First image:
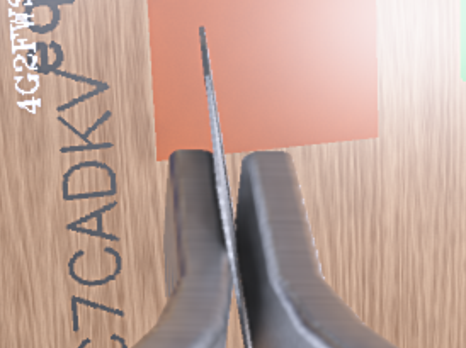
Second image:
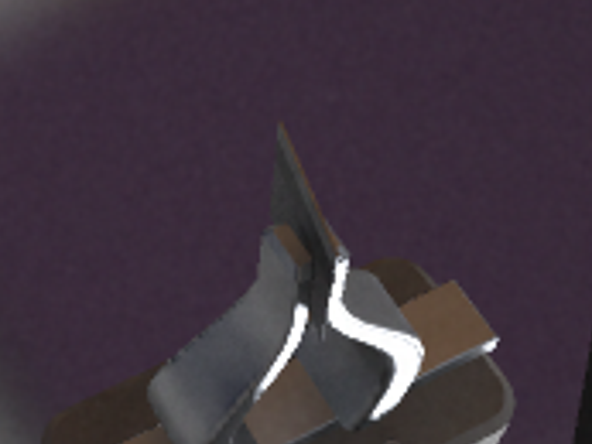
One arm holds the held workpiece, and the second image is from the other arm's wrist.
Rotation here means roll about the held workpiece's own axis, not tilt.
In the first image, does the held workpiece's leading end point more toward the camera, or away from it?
Away
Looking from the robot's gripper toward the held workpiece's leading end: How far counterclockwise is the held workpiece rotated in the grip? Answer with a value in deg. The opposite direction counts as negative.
+12.1
